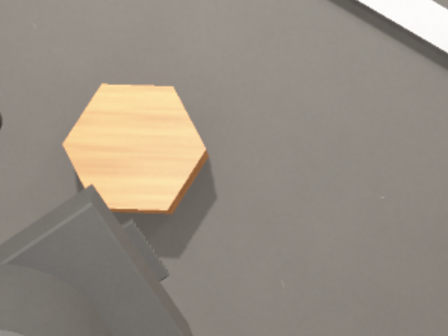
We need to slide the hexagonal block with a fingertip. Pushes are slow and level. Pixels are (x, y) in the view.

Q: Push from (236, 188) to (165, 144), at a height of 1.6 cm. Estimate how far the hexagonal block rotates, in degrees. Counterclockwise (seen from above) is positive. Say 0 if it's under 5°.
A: 11
